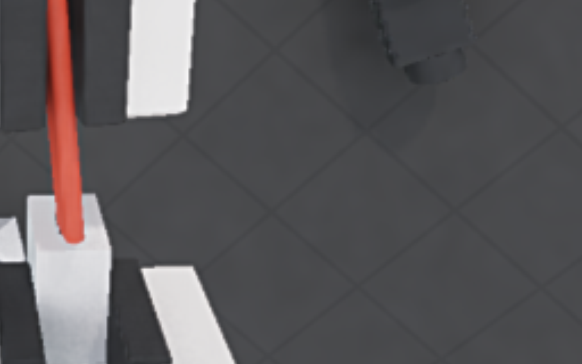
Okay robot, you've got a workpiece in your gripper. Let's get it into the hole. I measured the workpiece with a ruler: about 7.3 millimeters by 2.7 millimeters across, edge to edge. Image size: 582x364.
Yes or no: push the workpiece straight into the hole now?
No. Swing the workpiece's back end 5.5° right, pivoting on its tip. Roll it 6.4° clockwise, as seen from its back end. Move the workpiece 0.0005 m left and 0.0075 m away from the camera. Then slide it straight in.

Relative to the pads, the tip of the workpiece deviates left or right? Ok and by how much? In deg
5.5° right

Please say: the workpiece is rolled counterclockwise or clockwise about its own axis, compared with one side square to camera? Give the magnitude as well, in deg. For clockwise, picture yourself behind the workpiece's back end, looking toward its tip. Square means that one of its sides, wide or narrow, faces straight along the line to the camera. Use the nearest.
10.8° counterclockwise

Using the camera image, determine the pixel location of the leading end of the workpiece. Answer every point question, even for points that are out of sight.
[70, 230]

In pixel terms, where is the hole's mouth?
[67, 221]

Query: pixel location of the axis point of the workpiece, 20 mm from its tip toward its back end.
[59, 97]

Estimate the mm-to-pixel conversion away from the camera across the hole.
3.7

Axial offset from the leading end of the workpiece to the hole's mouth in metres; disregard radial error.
0.0033 m

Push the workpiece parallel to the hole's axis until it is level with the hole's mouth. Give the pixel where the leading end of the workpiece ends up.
[70, 251]

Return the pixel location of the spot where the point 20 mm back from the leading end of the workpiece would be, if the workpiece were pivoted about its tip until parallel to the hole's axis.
[74, 97]
